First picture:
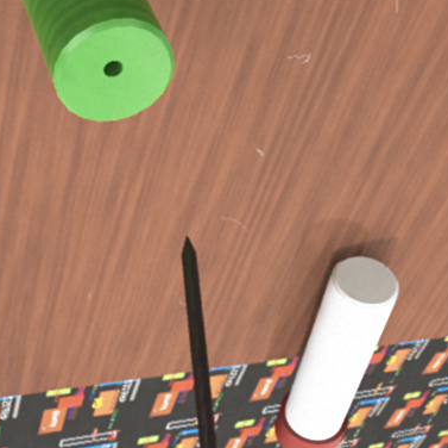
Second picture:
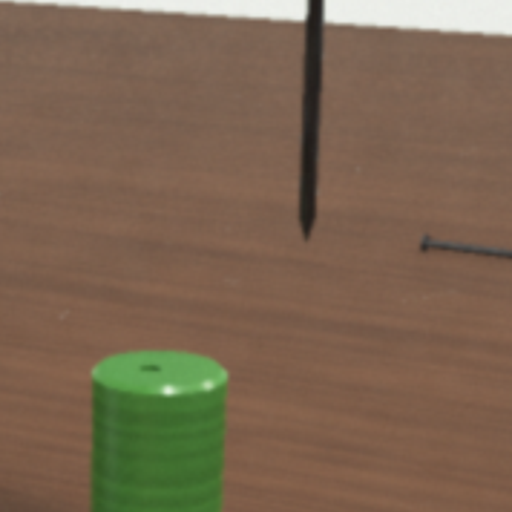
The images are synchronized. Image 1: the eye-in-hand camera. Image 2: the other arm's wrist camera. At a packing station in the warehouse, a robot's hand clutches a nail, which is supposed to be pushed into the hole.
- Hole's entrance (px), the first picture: [113, 68]
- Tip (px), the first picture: [187, 236]
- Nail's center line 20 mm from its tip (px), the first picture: [197, 338]
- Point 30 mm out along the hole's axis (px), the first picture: [172, 204]
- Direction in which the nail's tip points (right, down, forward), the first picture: [-0.11, -0.78, 0.62]
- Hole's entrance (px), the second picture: [149, 368]
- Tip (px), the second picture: [306, 240]
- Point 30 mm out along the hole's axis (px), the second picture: [154, 162]
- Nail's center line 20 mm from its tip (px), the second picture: [311, 107]
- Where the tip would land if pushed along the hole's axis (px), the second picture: [299, 367]
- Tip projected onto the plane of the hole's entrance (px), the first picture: [152, 158]
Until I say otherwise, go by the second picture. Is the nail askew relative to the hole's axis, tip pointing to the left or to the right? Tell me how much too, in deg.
1 degree right
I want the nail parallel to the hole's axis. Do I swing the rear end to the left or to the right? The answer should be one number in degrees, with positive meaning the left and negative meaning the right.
-1
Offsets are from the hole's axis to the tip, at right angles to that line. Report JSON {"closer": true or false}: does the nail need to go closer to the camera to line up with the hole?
{"closer": true}
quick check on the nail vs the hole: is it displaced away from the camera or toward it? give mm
away from the camera, 3.0 mm
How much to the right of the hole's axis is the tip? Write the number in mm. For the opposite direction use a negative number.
21.9
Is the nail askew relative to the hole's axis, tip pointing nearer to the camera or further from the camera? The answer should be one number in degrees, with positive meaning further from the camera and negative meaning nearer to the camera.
14
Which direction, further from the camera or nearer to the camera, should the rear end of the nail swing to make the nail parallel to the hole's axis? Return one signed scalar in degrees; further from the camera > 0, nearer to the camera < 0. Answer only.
14
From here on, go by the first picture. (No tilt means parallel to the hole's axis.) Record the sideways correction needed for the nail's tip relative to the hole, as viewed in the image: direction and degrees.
Left, 14°
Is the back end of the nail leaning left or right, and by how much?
Left, 14°
